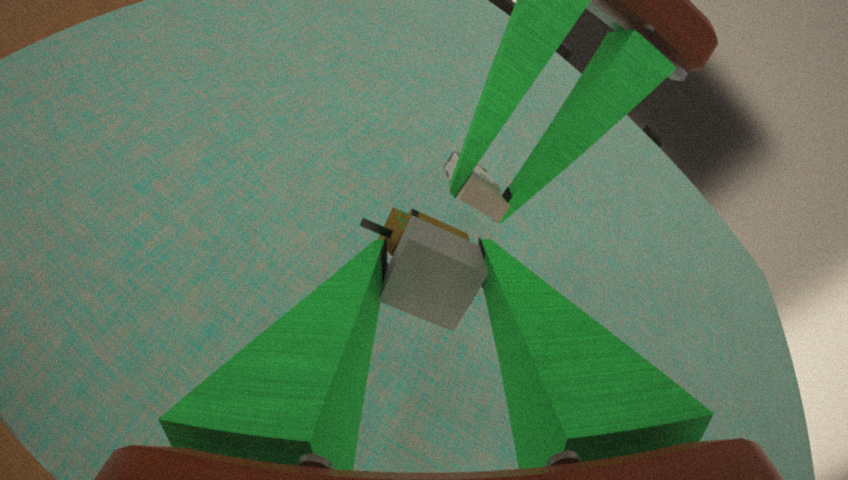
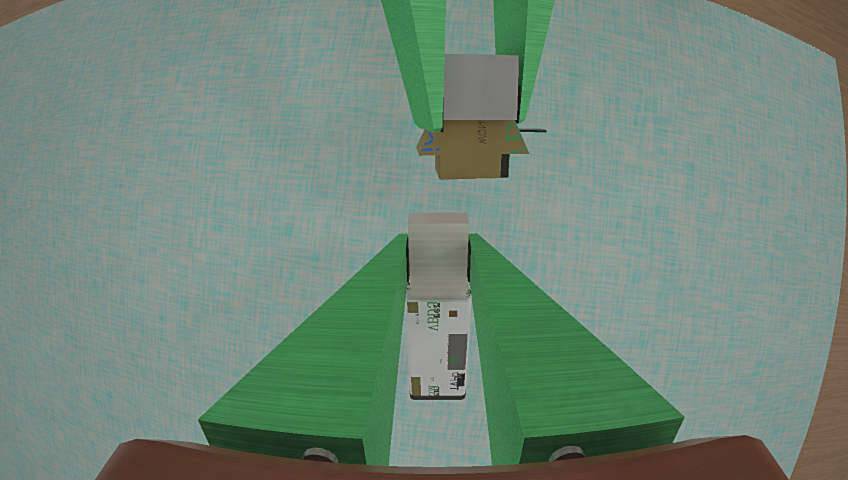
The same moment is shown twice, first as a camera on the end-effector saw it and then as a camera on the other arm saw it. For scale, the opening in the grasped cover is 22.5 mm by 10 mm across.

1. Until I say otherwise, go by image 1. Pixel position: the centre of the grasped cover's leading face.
(432, 236)

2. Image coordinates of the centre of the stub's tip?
(484, 202)

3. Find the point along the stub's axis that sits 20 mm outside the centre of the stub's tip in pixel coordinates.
(491, 214)

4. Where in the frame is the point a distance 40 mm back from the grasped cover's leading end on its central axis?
(432, 276)

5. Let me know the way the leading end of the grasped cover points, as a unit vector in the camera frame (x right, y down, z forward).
[0.02, -0.37, 0.93]

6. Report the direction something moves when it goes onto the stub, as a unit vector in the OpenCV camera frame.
[0.00, -0.33, 0.94]

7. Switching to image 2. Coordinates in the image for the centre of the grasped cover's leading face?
(471, 173)

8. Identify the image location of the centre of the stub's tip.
(438, 217)

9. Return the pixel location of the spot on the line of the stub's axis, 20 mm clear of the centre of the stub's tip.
(438, 166)

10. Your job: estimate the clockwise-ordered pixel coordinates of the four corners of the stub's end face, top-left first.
(409, 212), (467, 212), (468, 223), (407, 223)

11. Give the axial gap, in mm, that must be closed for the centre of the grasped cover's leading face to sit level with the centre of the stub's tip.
9.3 mm

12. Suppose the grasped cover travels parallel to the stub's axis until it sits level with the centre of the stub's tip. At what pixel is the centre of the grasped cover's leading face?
(470, 194)

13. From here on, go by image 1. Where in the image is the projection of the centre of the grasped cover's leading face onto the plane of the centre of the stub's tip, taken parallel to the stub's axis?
(432, 230)

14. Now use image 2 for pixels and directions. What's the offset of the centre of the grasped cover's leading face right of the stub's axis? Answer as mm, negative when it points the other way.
12.7

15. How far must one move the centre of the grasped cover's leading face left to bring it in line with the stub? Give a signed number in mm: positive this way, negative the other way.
12.7

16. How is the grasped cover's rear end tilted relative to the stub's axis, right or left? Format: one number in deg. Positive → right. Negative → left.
0

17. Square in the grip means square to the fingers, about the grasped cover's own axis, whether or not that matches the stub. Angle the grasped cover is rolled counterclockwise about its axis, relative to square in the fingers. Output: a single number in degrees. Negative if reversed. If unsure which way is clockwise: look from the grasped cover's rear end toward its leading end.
-26

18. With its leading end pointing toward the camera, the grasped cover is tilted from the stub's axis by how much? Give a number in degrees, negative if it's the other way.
3

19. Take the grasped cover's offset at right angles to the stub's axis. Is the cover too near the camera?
No

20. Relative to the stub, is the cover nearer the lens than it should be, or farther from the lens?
Farther

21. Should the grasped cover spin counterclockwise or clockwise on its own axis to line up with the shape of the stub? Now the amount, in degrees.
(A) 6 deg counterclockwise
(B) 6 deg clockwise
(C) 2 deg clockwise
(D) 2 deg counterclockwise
B

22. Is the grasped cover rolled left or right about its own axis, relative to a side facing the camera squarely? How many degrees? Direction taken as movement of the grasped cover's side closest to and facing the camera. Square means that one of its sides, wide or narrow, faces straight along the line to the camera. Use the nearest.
right, 11 deg
